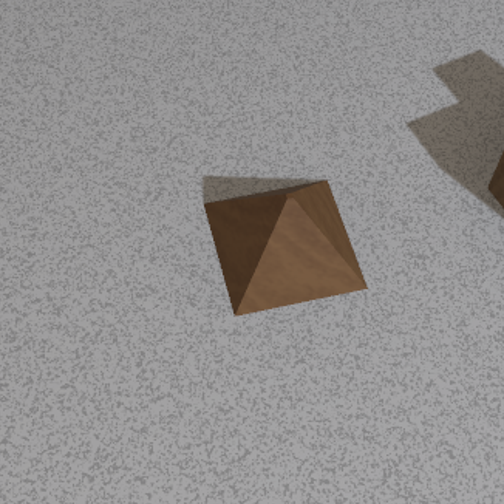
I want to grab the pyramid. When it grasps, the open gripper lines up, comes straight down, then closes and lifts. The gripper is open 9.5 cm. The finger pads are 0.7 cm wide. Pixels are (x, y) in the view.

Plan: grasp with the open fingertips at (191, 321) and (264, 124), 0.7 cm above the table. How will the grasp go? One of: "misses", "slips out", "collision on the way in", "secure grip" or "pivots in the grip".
slips out
